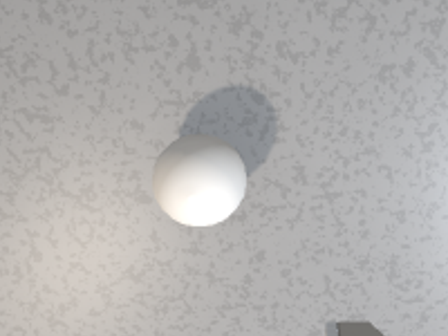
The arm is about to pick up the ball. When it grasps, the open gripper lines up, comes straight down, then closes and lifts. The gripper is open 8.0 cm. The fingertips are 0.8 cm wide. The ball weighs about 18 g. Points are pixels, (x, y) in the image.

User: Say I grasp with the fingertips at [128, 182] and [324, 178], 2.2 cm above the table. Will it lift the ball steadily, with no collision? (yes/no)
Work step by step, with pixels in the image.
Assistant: Way in: clear.
The fingers overlap it by 1.6 cm from their tips.
Width at the pads: 3.7 cm
Once gripped, the pads press on it about 10° from head-on.
Weight: about 18 g
Center of mass: [200, 180], 0.1 cm horizontally from the middle of where it's gripped
The pads can hold that.
Answer: yes
